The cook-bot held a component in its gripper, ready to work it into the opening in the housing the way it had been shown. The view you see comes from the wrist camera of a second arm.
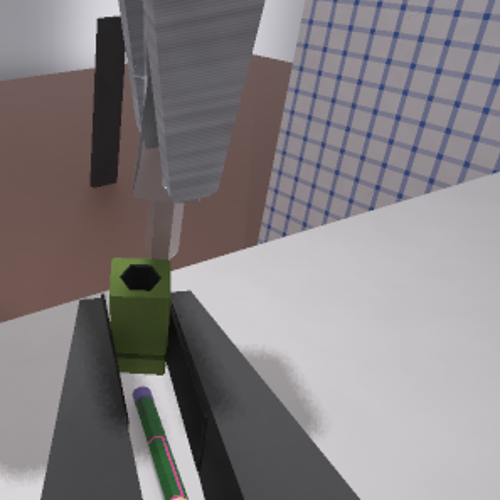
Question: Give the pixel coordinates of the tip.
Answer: (160, 252)
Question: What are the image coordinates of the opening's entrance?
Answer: (140, 277)
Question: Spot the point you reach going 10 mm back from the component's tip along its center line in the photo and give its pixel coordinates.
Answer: (165, 209)
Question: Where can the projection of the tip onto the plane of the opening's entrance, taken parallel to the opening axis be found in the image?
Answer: (160, 259)
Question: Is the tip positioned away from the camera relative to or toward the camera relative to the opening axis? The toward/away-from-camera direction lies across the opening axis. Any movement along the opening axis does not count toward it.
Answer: away
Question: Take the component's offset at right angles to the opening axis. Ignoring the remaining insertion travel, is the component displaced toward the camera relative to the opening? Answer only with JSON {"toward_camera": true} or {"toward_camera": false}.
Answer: {"toward_camera": false}
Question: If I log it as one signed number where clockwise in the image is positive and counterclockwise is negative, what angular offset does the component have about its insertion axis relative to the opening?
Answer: 7°
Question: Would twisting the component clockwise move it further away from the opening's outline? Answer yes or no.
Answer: Yes
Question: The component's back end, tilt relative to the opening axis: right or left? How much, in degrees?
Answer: 2 deg right
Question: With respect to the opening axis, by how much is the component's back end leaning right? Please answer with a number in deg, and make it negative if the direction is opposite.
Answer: 2
